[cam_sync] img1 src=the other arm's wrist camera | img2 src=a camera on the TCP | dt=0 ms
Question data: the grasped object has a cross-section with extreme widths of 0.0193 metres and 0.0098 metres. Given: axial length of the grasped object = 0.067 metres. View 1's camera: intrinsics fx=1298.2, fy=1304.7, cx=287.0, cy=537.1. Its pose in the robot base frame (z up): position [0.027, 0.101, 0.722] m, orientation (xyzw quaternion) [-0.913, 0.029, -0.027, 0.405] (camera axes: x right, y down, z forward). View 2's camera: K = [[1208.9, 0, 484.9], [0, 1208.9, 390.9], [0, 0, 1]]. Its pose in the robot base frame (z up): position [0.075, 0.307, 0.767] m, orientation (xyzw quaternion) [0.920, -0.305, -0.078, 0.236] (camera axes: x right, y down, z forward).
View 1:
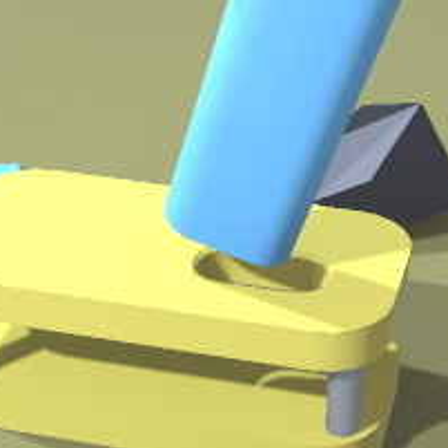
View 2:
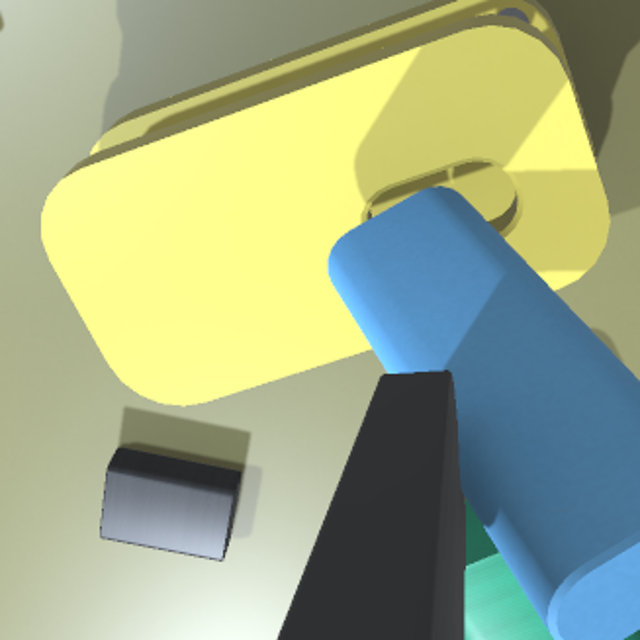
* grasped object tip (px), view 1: [227, 231]
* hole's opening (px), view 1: [263, 266]
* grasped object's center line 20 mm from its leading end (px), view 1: [268, 122]
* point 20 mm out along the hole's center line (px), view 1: [265, 136]
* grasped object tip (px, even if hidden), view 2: [399, 241]
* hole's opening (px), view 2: [441, 214]
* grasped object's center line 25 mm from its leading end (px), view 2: [471, 334]
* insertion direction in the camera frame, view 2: [0.00, -0.48, 0.88]
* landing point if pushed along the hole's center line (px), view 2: [401, 227]
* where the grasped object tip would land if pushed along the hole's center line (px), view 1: [227, 261]
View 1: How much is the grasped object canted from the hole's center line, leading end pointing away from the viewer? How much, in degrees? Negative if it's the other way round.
15
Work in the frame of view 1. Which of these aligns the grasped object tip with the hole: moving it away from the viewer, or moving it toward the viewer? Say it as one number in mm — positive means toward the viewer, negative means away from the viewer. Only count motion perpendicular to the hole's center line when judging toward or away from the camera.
1.4
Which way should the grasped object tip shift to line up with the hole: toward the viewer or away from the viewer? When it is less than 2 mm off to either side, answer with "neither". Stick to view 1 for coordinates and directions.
neither
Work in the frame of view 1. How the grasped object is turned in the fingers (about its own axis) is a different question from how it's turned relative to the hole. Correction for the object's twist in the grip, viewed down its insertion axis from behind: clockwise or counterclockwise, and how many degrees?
Clockwise 18°
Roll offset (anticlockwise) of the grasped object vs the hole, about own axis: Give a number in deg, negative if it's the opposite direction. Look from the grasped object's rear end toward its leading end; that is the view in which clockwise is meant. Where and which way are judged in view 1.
4
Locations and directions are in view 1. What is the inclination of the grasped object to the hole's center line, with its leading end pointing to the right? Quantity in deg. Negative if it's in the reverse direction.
-16
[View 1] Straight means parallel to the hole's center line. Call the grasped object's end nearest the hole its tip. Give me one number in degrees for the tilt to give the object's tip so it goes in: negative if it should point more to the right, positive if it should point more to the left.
-16°
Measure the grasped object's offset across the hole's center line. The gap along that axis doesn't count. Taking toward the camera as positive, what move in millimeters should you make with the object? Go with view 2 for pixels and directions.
2.4 mm
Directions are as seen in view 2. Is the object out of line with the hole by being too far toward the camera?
No
